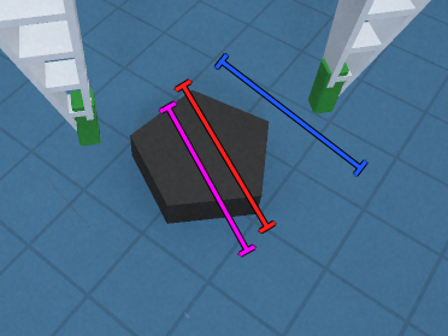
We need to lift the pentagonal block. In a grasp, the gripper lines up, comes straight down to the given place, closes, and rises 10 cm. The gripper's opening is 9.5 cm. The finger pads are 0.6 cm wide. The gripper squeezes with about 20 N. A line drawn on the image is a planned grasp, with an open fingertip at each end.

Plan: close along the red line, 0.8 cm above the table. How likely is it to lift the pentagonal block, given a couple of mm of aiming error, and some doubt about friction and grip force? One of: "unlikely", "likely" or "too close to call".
likely
